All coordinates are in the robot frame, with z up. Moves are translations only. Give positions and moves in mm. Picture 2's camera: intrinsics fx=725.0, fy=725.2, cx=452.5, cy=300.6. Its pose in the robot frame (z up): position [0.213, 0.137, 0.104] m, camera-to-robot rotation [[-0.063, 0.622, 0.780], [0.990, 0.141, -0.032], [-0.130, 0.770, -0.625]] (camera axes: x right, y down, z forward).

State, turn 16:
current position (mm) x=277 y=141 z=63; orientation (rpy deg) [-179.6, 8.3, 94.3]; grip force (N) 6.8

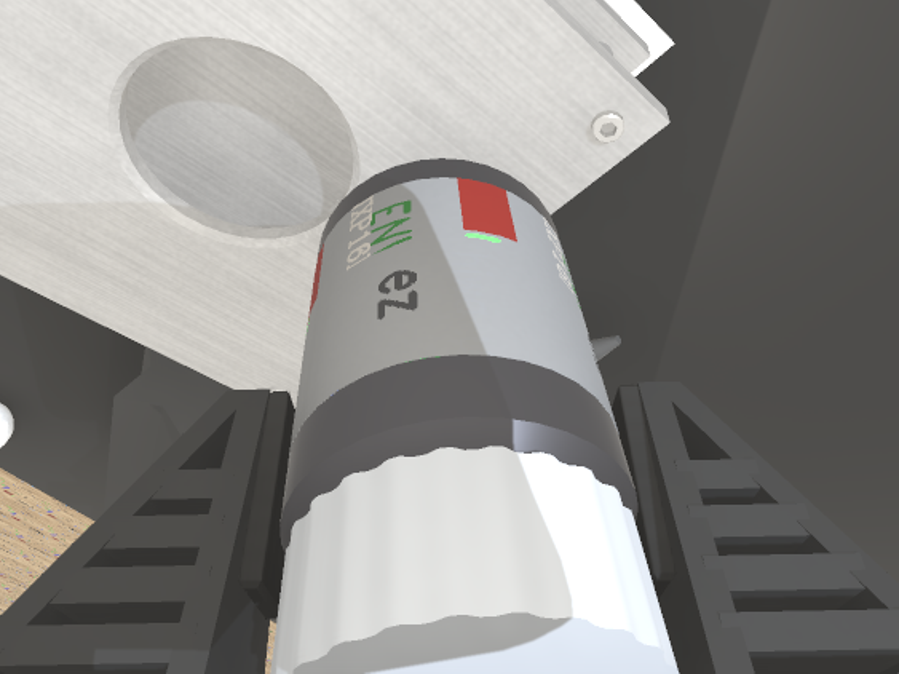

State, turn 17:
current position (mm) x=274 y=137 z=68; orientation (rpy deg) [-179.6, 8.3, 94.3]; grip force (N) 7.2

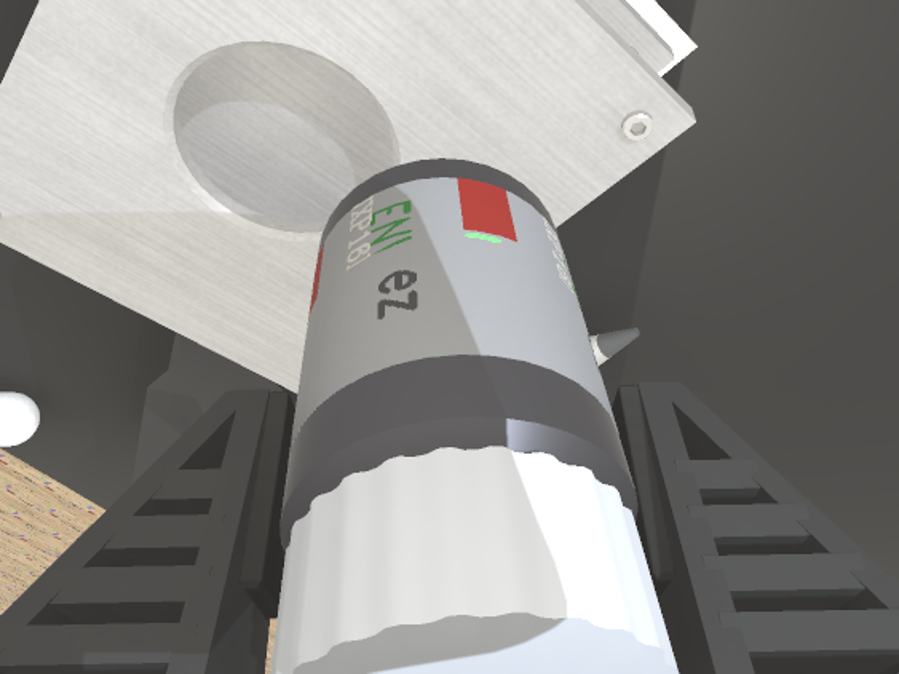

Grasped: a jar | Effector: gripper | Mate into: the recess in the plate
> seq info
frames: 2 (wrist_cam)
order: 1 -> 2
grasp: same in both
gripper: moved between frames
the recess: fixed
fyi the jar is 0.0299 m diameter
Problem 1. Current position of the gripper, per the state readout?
x=274 y=137 z=68
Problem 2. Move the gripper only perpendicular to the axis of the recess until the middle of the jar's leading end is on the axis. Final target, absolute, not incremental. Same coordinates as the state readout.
x=273 y=114 z=70
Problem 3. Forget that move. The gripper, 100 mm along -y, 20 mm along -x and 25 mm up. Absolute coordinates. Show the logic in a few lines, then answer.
Now at x=274 y=137 z=68
Move by x=-20 y=-100 z=25
x: 274 - 20 = 254
y: 137 - 100 = 37
z: 68 + 25 = 93
=> x=254 y=37 z=93
